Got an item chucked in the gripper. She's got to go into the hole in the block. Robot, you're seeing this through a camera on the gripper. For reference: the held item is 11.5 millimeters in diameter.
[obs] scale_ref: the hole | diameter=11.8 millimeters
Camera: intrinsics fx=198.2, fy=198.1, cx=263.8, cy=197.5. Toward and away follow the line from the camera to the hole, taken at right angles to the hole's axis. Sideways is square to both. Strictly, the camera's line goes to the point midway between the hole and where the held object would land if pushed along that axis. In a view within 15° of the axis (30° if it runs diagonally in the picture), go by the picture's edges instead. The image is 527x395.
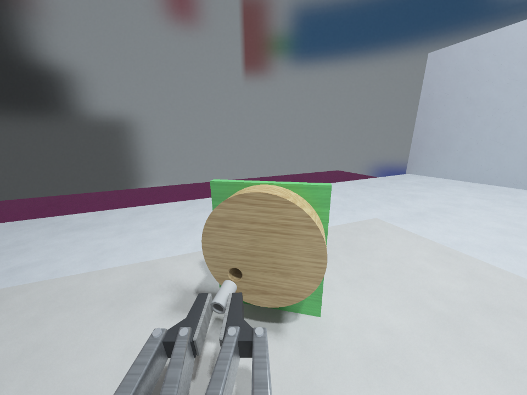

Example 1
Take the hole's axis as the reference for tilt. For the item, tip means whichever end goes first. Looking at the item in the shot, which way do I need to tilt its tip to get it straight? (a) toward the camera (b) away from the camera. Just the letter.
b
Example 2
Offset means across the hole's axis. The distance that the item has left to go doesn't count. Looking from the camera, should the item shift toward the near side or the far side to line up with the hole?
Far side
